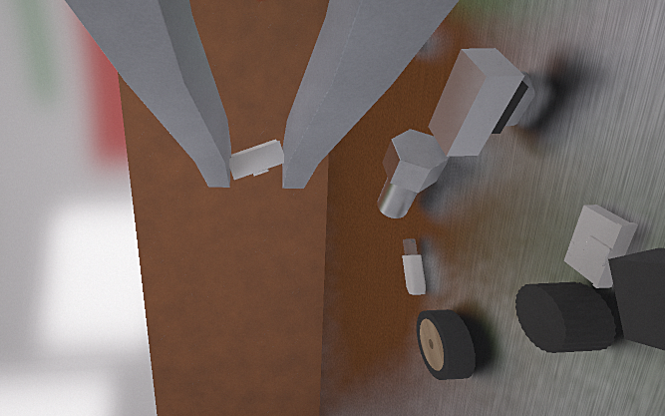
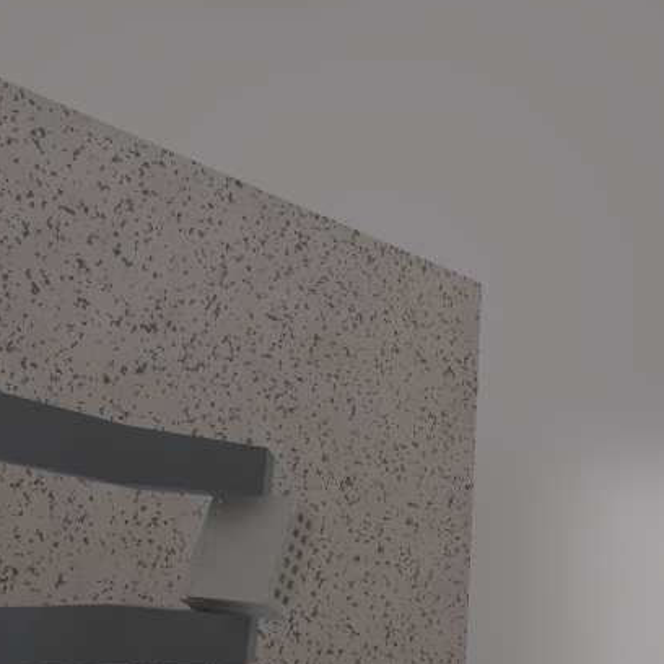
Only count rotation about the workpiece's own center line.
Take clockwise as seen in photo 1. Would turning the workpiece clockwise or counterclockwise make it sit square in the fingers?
clockwise

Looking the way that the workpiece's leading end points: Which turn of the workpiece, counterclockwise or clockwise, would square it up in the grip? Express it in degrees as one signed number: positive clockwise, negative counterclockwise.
20
